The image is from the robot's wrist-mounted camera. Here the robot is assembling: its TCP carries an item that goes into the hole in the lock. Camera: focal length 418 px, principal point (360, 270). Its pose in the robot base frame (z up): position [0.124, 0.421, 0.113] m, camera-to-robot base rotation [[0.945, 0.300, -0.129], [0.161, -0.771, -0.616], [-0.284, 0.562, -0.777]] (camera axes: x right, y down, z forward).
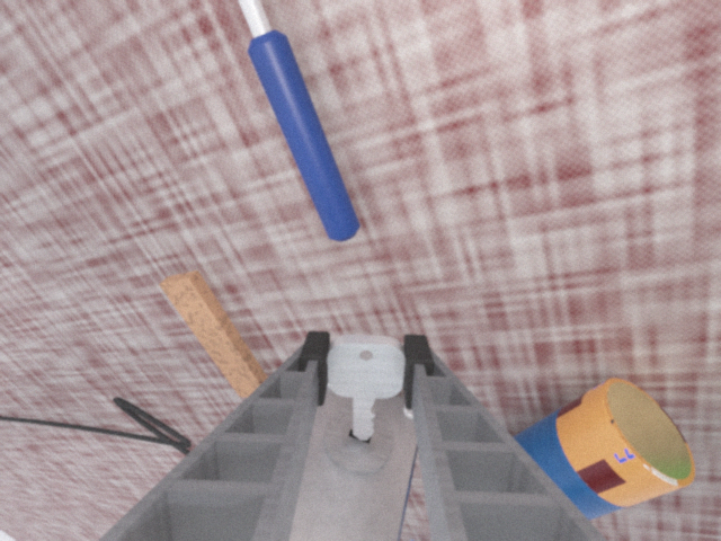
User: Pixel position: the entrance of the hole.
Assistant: (359, 436)
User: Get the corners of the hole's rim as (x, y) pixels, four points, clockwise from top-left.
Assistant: (350, 428), (371, 436), (369, 443), (348, 436)
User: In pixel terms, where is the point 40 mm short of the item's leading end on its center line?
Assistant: (366, 352)
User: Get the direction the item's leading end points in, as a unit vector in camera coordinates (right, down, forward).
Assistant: [-0.02, 0.84, 0.54]
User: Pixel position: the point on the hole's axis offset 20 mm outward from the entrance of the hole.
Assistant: (369, 403)
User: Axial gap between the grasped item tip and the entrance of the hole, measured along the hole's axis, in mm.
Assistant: 2 mm
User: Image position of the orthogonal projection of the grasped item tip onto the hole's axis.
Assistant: (360, 434)
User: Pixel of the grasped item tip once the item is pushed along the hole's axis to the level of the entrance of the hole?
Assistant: (363, 439)
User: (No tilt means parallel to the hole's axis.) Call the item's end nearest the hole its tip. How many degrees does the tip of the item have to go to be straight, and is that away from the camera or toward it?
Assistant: 3°, away from the camera
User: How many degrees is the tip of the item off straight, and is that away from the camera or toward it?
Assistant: 3°, toward the camera
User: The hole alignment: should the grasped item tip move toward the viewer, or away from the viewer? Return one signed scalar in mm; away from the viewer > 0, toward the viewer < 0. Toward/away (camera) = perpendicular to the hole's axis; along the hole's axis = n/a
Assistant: 1
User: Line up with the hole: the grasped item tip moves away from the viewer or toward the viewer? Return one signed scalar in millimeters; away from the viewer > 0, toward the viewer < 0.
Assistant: 1
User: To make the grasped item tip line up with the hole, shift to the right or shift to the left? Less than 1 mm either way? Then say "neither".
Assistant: left
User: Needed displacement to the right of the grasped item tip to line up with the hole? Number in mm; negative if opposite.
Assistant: -1
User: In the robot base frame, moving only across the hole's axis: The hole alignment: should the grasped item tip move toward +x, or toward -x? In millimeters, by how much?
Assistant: -x, 1 mm
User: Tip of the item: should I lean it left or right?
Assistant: Left.
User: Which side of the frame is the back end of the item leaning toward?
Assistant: Left
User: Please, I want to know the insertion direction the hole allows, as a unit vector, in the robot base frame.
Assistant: [0.00, -1.00, 0.00]
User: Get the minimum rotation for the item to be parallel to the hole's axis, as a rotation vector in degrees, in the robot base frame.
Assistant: [3, 0, -10]
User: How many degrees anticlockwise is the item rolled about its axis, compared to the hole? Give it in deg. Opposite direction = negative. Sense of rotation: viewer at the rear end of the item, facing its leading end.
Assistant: 14
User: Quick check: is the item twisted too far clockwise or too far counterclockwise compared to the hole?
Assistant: counterclockwise
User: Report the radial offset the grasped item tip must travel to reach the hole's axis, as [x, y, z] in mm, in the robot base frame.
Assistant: [-1.3, 0.0, -0.5]
